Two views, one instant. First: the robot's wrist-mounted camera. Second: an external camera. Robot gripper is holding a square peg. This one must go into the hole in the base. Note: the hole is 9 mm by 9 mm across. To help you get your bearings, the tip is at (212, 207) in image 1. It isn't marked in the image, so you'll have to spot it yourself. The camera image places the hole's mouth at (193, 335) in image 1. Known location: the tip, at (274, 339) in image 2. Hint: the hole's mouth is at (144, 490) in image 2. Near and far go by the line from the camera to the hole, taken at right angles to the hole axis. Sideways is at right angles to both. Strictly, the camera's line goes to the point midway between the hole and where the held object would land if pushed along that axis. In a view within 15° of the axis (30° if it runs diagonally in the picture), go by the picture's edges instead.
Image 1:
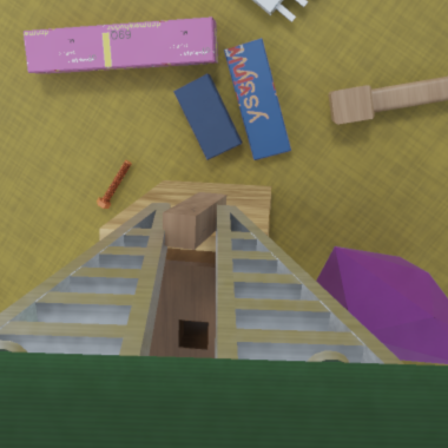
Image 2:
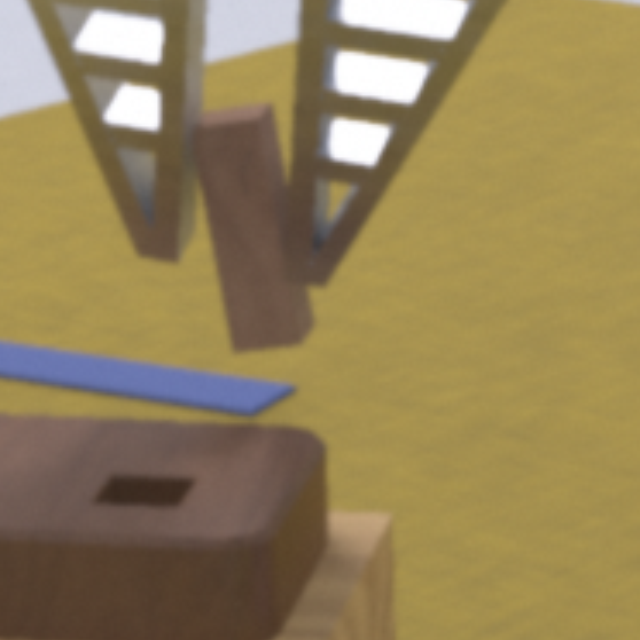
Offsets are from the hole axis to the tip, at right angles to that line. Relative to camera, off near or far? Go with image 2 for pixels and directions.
Far

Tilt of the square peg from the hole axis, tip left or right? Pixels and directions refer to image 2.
Right

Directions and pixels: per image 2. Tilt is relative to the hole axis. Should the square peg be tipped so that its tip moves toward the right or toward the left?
Its tip should move toward the left.

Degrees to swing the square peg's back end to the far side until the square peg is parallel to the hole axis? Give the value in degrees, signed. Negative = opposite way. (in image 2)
-3

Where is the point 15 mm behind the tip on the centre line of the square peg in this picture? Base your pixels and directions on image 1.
(194, 219)

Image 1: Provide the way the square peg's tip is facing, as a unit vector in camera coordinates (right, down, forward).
[0.29, -0.17, 0.94]

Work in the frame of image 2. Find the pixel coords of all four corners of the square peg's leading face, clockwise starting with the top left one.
(248, 333), (315, 325), (301, 345), (233, 353)

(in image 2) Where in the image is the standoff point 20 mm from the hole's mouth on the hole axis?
(137, 302)

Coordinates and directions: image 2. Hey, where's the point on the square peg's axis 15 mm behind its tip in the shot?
(249, 210)

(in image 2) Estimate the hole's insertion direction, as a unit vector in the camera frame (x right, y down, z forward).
[0.04, 0.98, 0.21]

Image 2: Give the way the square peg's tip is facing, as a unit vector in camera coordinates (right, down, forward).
[0.19, 0.97, 0.16]

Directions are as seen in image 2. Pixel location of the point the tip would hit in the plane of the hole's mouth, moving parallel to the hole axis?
(275, 369)

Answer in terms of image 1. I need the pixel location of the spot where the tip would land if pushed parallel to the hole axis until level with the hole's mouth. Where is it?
(214, 204)
